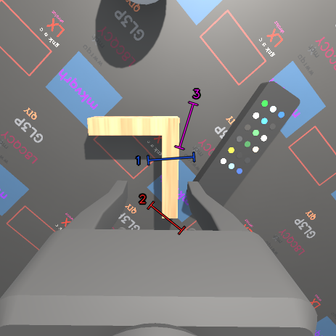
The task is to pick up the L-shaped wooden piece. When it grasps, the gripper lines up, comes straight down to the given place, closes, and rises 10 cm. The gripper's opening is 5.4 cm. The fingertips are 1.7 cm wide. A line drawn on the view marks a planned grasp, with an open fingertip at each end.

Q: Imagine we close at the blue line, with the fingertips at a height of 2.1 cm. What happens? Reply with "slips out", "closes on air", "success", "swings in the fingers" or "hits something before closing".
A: success
